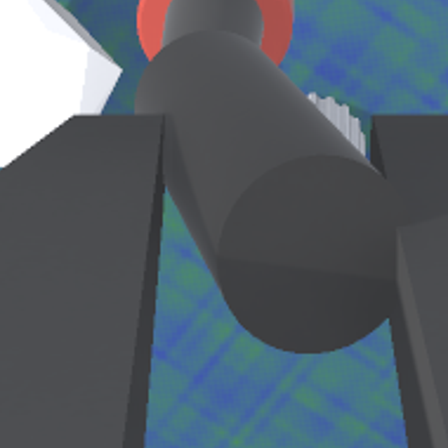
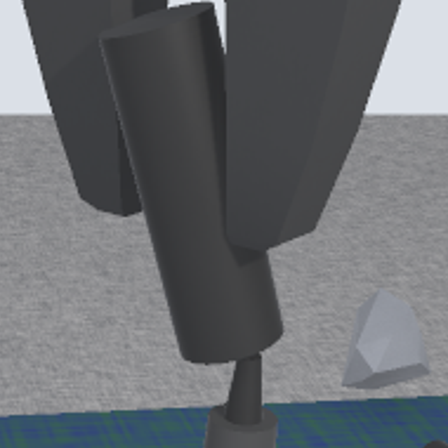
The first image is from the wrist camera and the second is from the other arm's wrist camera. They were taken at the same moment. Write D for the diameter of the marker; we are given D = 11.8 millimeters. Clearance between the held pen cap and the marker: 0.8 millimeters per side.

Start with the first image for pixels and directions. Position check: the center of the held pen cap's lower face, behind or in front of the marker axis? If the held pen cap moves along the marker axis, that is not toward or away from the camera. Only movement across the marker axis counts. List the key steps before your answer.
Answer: The first image: leading end at (208, 103), marker at (198, 119)
The second image: leading end at (232, 342), marker at (249, 355)
Let g be the gap along the axis, d the offset away from the first image's camera, and s the offset to the right in the first image
s ≈ 0.8 mm
In the first image it looks -1.7 mm out along the axis: 0.45 g + 0.9 d = -1.7
In the second image it looks 1.6 mm out along the axis: 0.93 g + 0.27 d + 0.26 s = 1.6
Solving: g = 2.4 mm, d = -3.1 mm
=> In front
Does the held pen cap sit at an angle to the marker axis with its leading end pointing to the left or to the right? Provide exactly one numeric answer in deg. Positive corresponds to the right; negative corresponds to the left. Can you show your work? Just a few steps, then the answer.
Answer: Leading end at (208, 103)
30 mm back along its center line: (272, 192)
If it were straight, that would be at (184, 257)
The difference has a component of 75.8 px to the right
At about 11.7 px/mm, that's 75.8 / 11.7 = 6.5 mm
Its back end leans asin(6.5 / 30) = 13° that way, so its leading end points to the left
=> -13
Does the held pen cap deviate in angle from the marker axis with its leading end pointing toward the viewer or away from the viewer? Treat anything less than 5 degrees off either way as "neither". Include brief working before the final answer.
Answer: Leading end at (208, 103)
30 mm back along its center line: (272, 192)
If it were straight, that would be at (184, 257)
The difference has a component of 69.9 px toward the viewer
At about 10.49 px/mm, that's 69.9 / 10.49 = 6.7 mm
Its back end leans asin(6.7 / 30) = 13° that way, so its leading end points away from the viewer
=> Away
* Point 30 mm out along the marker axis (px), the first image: (173, 273)
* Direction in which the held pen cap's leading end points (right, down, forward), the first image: [-0.20, -0.07, 0.98]
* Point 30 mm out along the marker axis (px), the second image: (272, 150)
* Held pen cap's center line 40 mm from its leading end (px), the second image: (166, 64)
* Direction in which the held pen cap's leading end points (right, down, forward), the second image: [0.26, 0.84, 0.48]
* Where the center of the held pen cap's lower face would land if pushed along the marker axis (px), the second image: (230, 358)
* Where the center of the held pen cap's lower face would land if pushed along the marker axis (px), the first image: (210, 93)
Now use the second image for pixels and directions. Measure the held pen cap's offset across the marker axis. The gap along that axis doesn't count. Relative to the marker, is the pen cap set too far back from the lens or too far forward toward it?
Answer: Too far forward toward the lens, 1.7 mm.
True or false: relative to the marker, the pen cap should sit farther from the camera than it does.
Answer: True
